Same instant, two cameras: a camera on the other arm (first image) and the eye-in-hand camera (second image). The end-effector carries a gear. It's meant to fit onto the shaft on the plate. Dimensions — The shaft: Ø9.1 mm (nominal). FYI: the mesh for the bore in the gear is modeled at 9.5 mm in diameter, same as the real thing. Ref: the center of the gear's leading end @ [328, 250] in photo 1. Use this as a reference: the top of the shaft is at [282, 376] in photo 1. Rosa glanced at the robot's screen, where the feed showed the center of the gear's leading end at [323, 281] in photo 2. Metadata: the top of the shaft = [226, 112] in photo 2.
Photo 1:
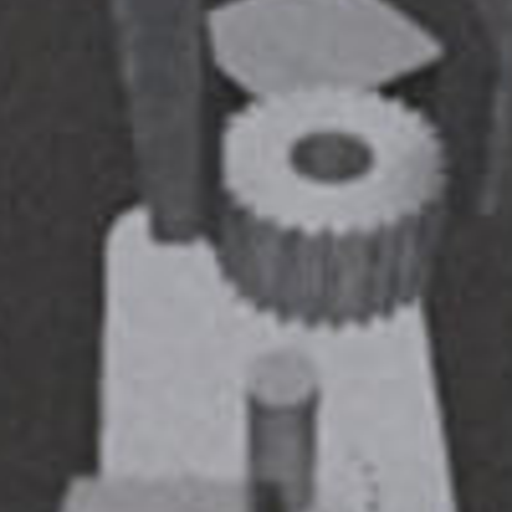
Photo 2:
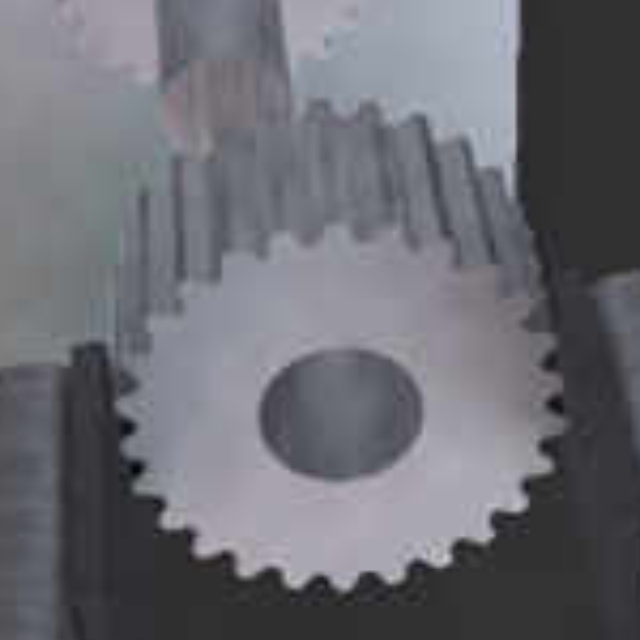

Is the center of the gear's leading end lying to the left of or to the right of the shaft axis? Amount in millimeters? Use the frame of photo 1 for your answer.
right, 5 mm
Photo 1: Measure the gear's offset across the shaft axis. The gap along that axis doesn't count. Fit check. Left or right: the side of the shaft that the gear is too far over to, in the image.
Right
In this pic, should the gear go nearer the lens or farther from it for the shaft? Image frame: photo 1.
Nearer
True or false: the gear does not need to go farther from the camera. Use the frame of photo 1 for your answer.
True
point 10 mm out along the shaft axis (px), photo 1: [283, 321]
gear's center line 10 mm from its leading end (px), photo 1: [330, 184]
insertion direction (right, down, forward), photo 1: [-0.09, 0.72, 0.69]
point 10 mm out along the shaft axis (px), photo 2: [233, 192]
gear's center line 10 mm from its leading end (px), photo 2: [335, 376]
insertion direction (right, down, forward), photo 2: [0.00, -0.58, 0.81]
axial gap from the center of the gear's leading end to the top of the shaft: 21 mm
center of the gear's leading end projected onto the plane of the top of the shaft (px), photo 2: [300, 102]
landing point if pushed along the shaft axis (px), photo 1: [323, 372]
